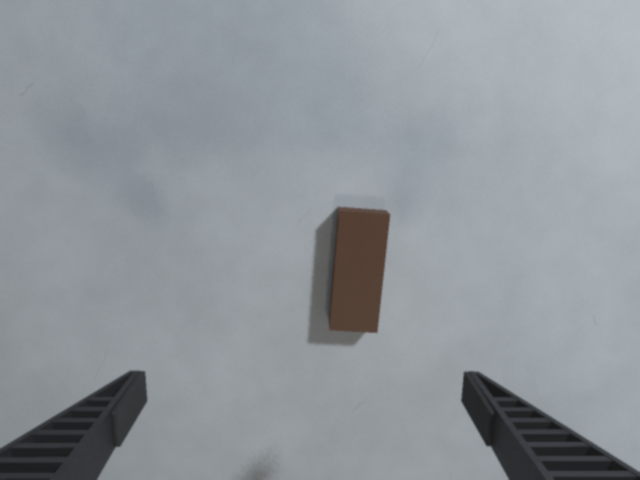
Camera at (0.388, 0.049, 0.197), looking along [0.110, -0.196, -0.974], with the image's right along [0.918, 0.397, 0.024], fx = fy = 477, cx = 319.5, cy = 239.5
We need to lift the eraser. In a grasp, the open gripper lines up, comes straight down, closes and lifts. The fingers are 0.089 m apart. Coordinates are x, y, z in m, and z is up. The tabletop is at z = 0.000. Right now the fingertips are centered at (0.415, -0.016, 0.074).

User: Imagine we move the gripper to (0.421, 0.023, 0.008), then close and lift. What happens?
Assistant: It's held firmly, and lifts cleanly.

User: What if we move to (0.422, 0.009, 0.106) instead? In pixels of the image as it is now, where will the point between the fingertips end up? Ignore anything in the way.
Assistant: (384, 377)

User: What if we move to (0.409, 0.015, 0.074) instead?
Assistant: (331, 282)

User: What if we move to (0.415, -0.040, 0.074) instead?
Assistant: (274, 453)

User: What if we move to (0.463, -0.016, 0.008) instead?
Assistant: (408, 344)

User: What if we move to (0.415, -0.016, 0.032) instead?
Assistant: (306, 326)

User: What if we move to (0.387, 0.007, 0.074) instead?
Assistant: (242, 276)

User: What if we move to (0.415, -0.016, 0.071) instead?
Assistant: (305, 380)

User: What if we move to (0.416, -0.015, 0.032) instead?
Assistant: (310, 323)
